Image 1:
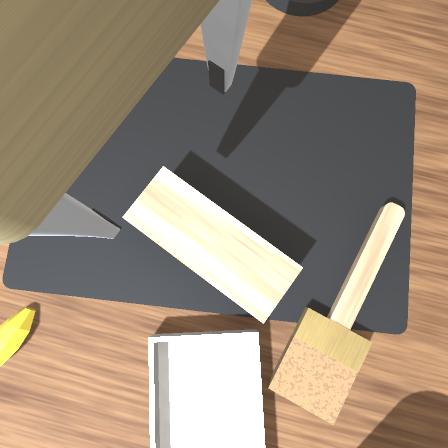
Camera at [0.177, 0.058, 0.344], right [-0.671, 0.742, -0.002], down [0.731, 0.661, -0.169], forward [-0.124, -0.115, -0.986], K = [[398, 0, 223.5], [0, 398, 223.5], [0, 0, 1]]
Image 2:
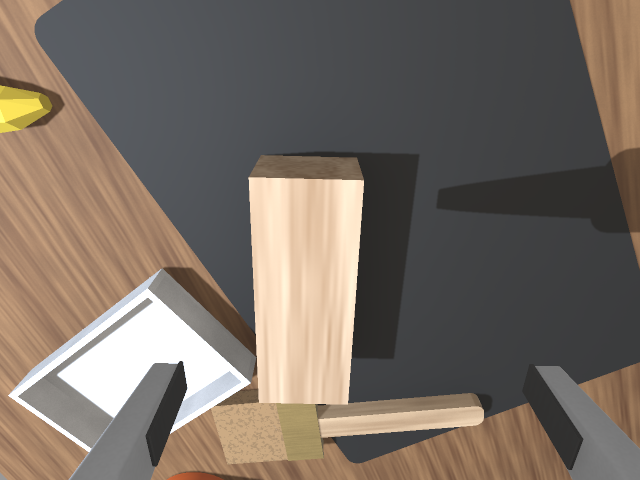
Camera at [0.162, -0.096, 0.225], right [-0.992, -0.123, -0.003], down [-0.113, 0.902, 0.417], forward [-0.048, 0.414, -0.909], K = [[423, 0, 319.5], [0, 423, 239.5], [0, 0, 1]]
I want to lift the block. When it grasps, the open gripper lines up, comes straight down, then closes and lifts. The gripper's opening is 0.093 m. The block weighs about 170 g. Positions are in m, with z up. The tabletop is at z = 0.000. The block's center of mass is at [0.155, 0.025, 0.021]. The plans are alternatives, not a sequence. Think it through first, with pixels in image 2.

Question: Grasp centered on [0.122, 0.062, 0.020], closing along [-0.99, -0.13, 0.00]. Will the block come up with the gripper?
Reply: Open fingertips: [276, 343] and [432, 342]
Their height above the table: 0.020 m
Way in: a finger hits the block at [273, 374].
Answer: No.

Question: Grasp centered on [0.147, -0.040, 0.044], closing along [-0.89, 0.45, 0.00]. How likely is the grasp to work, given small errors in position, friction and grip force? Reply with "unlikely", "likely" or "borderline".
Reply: Open fingertips: [248, 129] and [420, 241]
Their height above the table: 0.044 m
Way in: clear.
Between the pads: nothing. They close 0.002 m short of it.
Answer: unlikely

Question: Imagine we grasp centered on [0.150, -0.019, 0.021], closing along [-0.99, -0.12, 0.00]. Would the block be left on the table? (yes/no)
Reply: Open fingertips: [234, 212] and [415, 213]
Their height above the table: 0.021 m
Way in: clear.
The fingers overlap it by 0.021 m from their tips.
Width at the pads: 0.051 m
Once gripped, the pads press on it about 5° from head-on.
Weight: about 170 g
Center of mass: [306, 284], 0.043 m horizontally from the middle of where it's gripped
The pads can hold that.
Answer: no

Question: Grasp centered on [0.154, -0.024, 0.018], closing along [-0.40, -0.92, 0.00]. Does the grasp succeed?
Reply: Open fingertips: [276, 269] and [368, 121]
Their height above the table: 0.018 m
Way in: a finger hits the block at [280, 296].
Answer: No

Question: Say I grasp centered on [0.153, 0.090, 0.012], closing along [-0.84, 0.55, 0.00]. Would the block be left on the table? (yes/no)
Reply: Open fingertips: [240, 326] and [353, 400]
Their height above the table: 0.012 m
Way in: clear.
The fingers overlap it by 0.030 m from their tips.
They meet a corner or a slope.
That's too steep for friction to hold.
Answer: yes

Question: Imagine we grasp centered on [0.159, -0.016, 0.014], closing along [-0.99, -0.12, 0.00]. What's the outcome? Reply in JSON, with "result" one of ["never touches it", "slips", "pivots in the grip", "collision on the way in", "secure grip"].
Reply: Open fingertips: [220, 210] and [395, 211]
Their height above the table: 0.014 m
Way in: clear.
The fingers overlap it by 0.028 m from their tips.
Width at the pads: 0.051 m
Once gripped, the pads press on it head-on.
Weight: about 170 g
Center of mass: [306, 284], 0.042 m horizontally from the middle of where it's gripped
The pads can hold that.
Answer: {"result": "secure grip"}
